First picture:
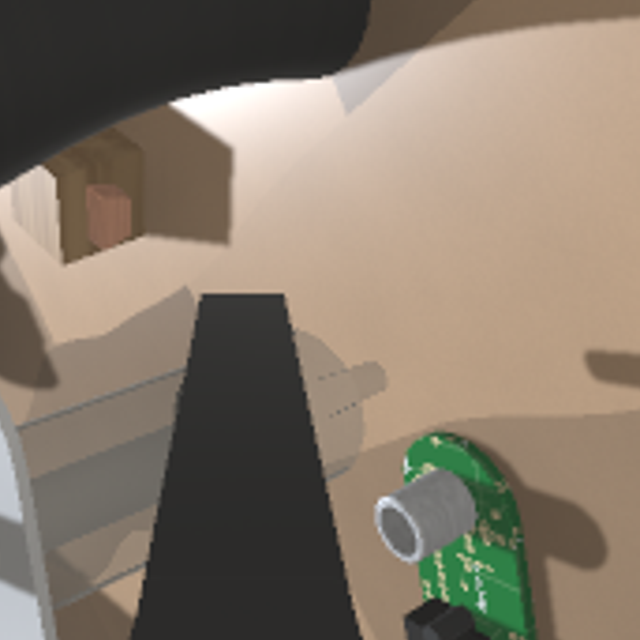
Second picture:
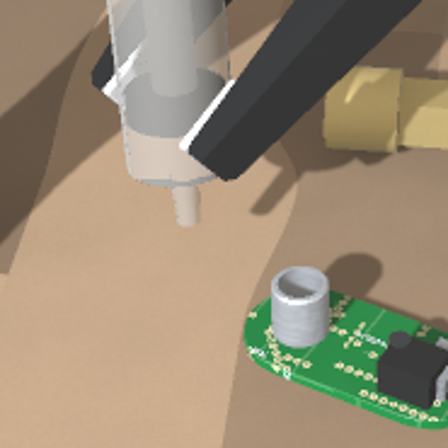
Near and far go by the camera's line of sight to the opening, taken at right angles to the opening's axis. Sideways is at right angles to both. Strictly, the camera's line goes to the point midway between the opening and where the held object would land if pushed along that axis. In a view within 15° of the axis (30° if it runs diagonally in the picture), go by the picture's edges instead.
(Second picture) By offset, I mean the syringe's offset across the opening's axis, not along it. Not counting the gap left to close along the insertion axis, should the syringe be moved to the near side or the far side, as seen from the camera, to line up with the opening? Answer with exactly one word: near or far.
near
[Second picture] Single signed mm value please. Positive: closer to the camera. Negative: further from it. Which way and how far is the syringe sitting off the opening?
-18.7
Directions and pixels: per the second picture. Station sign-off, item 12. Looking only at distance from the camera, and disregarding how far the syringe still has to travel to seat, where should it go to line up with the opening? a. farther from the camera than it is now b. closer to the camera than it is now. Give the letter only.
b
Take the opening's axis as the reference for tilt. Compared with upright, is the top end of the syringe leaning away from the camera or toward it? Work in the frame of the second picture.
away
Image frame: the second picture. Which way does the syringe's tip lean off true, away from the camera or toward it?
Toward
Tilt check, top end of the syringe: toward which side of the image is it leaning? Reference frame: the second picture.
Left
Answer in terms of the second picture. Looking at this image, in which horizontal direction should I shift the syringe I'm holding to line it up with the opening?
To the right.
